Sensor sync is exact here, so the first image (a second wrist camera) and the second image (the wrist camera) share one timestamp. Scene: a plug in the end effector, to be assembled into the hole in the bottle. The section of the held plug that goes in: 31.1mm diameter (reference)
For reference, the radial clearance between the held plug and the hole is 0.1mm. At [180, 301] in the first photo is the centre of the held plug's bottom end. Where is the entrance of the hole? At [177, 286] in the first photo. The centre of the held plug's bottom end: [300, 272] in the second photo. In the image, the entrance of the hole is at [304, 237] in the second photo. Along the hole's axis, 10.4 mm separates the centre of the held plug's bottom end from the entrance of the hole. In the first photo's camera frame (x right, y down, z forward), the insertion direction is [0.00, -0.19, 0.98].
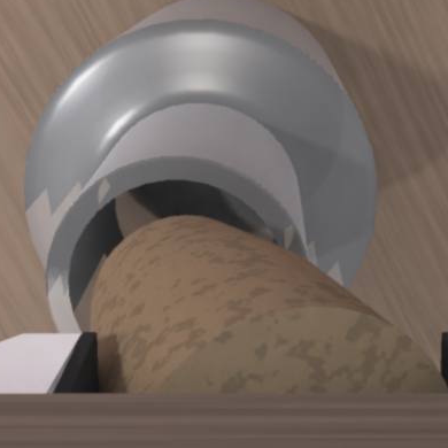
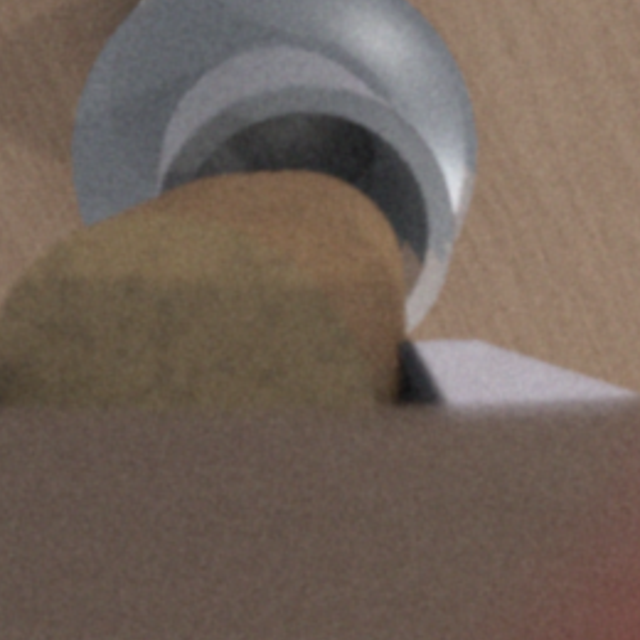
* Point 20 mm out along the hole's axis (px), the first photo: [164, 340]
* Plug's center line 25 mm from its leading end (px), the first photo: [232, 381]
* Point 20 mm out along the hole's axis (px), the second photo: [321, 284]
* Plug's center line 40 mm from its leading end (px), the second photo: [194, 391]
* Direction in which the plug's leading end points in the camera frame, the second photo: [0.30, -0.13, 0.94]
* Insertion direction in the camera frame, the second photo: [0.00, -0.16, 0.99]
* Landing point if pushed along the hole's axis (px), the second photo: [293, 249]
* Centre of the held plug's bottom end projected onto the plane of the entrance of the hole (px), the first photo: [186, 276]

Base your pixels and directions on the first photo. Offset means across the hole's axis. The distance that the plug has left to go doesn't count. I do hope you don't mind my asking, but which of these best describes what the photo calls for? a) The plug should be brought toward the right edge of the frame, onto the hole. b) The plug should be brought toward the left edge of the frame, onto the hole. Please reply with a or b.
b

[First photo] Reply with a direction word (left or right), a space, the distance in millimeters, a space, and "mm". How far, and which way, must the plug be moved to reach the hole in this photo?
left 1 mm

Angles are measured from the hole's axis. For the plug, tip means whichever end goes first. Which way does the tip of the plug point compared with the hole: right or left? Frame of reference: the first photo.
Left

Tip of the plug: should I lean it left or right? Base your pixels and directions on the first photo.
Right.

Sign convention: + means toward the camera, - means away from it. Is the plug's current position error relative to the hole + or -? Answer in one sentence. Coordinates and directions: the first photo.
The error is +.

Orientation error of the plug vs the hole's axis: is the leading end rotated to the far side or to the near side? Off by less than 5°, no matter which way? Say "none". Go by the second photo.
Far side
